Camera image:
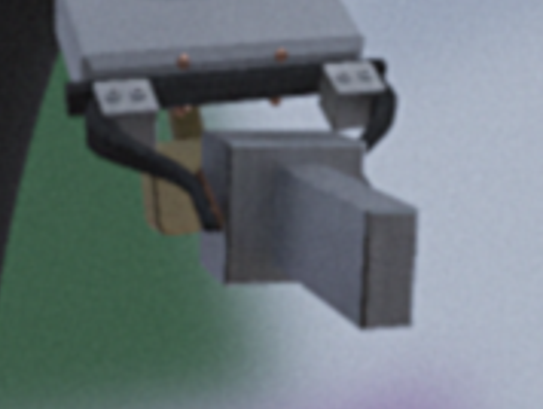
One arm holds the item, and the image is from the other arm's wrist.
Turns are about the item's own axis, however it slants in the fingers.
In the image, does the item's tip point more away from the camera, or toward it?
Toward

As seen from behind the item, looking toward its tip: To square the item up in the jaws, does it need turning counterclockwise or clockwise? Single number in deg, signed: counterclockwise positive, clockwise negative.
-5.6
